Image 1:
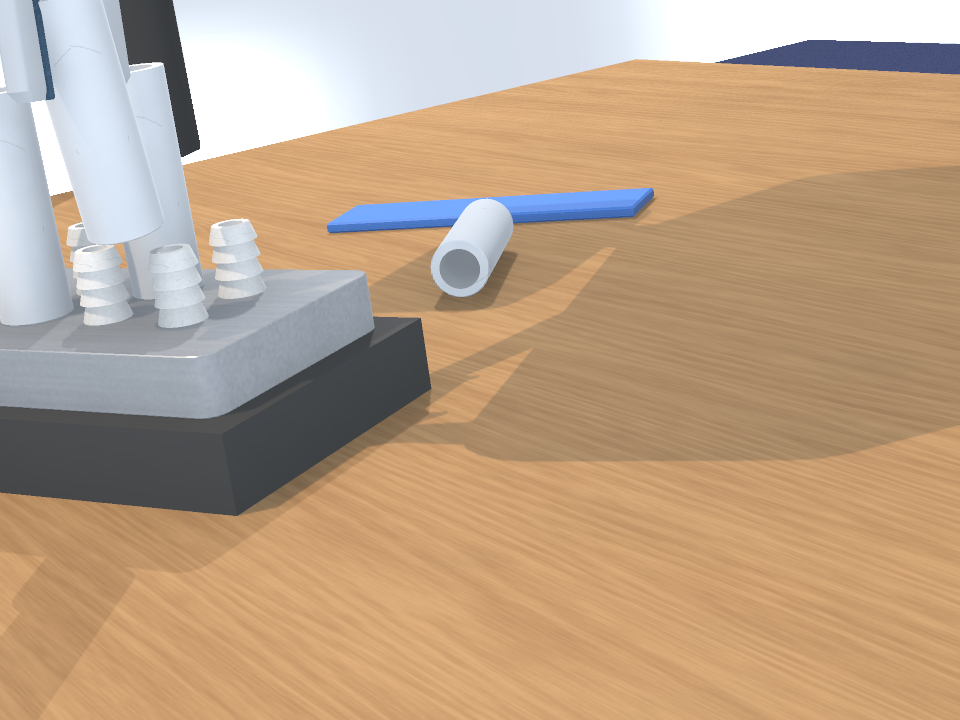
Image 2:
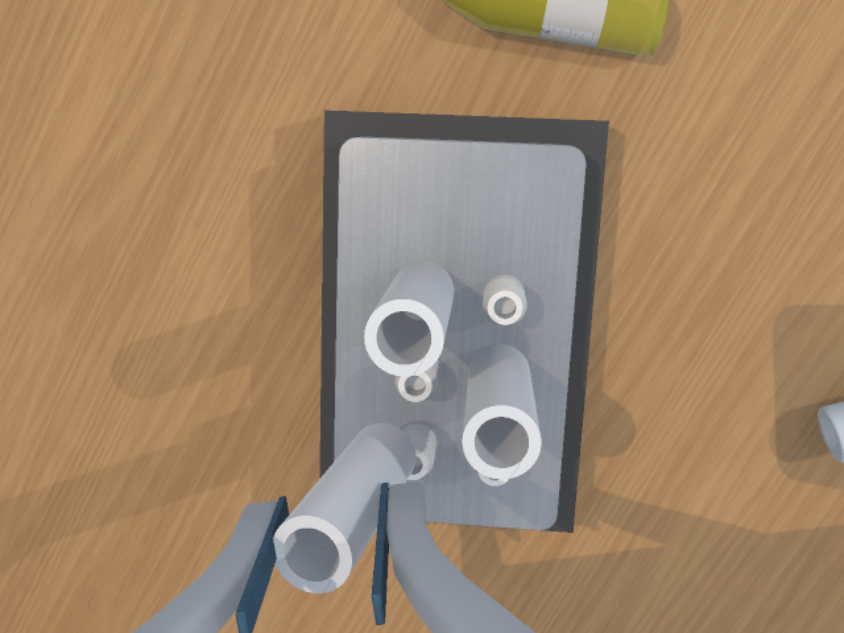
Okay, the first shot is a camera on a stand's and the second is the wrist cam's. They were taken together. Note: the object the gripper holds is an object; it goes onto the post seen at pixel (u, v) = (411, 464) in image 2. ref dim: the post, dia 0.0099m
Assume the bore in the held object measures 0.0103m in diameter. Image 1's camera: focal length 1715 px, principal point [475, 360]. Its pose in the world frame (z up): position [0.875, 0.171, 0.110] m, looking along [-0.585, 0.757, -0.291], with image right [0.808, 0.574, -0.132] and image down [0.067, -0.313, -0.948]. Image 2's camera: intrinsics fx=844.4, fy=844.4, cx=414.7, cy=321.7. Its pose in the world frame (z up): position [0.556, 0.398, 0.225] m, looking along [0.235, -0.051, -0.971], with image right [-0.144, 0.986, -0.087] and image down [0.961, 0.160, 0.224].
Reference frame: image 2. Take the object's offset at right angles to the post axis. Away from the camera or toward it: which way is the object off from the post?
toward

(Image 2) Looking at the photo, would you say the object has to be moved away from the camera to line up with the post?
Yes

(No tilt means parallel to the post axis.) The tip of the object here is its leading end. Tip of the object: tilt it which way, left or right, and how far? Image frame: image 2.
8° to the left

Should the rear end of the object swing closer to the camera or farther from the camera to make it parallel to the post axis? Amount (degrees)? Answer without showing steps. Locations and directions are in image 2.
3 deg closer
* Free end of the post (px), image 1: [169, 248]
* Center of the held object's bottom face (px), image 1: [126, 229]
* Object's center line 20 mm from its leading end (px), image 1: [97, 130]
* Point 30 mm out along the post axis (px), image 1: [140, 93]
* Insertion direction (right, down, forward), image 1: [0.13, 0.95, 0.29]
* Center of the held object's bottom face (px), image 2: [384, 453]
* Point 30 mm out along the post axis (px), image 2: [398, 523]
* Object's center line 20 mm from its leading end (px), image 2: [357, 491]
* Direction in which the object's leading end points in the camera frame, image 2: [0.24, -0.23, 0.94]
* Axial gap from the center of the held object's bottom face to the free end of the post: 5.3 mm
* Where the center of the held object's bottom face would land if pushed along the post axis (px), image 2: [387, 445]
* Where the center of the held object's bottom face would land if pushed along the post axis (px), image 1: [132, 257]
